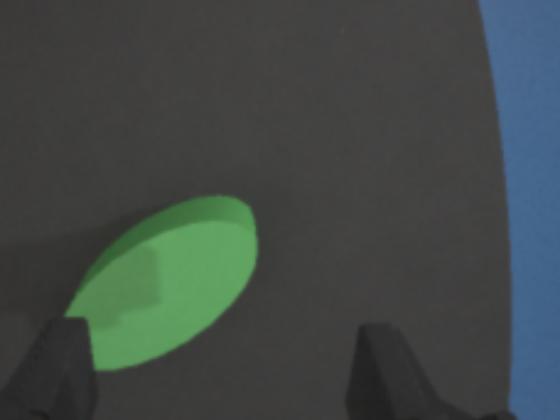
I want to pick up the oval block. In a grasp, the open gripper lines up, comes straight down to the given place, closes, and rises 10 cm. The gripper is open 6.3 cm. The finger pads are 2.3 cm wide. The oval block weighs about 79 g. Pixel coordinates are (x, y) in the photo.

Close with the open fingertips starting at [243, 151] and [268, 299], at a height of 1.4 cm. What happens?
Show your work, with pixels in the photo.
Way in: clear.
The fingers overlap it by 1.1 cm from their tips.
They meet a corner or a slope.
That's too steep for friction to hold.
Answer: It slips out as the fingers close.
